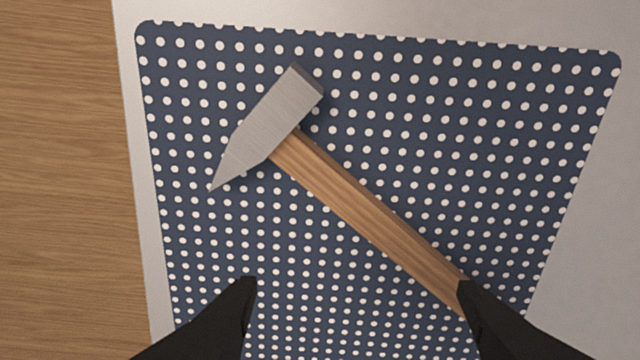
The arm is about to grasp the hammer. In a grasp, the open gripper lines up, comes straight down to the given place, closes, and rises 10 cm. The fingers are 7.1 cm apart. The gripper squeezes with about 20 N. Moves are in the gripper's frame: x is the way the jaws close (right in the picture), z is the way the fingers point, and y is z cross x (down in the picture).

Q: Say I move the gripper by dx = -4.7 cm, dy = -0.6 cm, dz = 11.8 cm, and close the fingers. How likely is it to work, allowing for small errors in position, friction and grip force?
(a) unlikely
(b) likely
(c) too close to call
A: c
